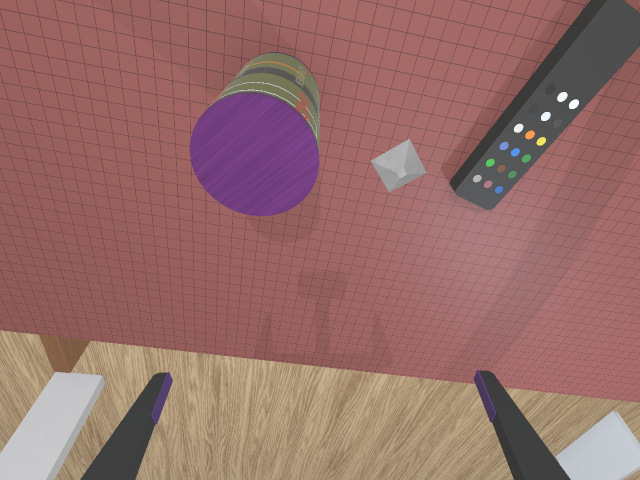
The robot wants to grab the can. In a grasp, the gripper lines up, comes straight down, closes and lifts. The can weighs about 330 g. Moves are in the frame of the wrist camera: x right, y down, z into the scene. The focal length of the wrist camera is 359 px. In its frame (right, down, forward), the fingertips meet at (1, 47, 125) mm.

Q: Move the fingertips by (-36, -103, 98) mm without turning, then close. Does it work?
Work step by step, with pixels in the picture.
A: Open fingertips: (179, 151) and (349, 150)
Their height above the table: 82 mm
Way in: clear.
The fingers overlap it by 40 mm from their tips.
Width at the pads: 63 mm
Once gripped, the pads press on it about 15° from head-on.
Weight: about 330 g
Center of mass: (268, 123), 10 mm horizontally from the middle of where it's gripped
The pads can hold that.
Answer: Yes.

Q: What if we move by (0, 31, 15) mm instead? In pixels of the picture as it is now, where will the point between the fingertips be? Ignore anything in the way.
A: (323, 440)

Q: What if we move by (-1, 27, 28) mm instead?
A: (319, 414)

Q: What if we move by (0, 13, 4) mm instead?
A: (322, 407)

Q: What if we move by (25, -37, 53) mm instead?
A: (373, 261)

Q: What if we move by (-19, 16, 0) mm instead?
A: (269, 420)

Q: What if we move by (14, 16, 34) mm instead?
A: (354, 383)

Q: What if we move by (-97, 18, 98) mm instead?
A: (165, 345)

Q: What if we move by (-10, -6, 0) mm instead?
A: (293, 357)
